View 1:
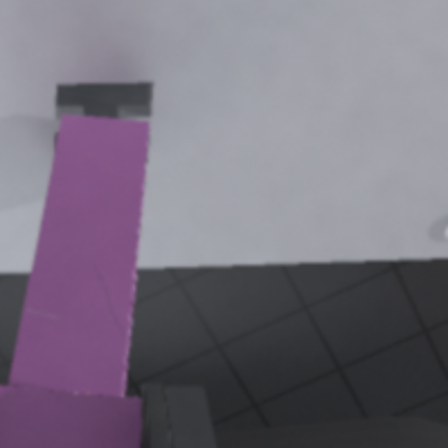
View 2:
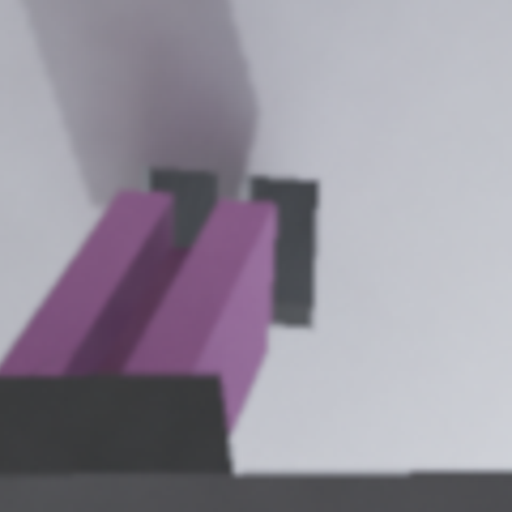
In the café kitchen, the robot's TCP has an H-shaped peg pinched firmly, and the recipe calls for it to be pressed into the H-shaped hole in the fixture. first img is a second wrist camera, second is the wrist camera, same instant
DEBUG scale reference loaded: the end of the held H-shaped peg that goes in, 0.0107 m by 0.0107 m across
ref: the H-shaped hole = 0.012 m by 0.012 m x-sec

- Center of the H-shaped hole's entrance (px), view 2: (229, 249)
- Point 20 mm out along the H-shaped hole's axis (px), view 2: (194, 414)
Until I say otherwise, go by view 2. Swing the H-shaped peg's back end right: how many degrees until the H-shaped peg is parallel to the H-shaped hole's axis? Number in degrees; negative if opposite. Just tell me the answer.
+6
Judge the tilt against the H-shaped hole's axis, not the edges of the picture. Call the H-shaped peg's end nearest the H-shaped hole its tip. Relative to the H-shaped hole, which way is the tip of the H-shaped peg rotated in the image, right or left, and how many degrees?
Right, 6 degrees
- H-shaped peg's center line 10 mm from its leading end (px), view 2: (166, 322)
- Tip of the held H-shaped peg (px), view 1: (104, 152)
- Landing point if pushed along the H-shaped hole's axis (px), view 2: (200, 245)
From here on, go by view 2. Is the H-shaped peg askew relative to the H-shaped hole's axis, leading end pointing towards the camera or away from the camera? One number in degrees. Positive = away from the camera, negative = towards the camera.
+10
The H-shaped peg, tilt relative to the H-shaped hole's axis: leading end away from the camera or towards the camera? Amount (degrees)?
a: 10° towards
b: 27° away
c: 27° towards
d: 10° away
d
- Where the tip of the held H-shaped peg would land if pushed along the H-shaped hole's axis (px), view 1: (101, 138)
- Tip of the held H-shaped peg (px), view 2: (194, 269)
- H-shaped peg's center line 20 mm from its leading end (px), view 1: (89, 256)
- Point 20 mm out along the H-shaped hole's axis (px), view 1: (123, 216)
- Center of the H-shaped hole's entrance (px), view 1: (103, 125)
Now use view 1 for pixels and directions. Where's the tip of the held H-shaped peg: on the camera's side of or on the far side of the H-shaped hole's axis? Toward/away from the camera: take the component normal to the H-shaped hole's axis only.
Far side
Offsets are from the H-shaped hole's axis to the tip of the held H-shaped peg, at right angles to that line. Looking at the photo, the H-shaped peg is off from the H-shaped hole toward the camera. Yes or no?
No
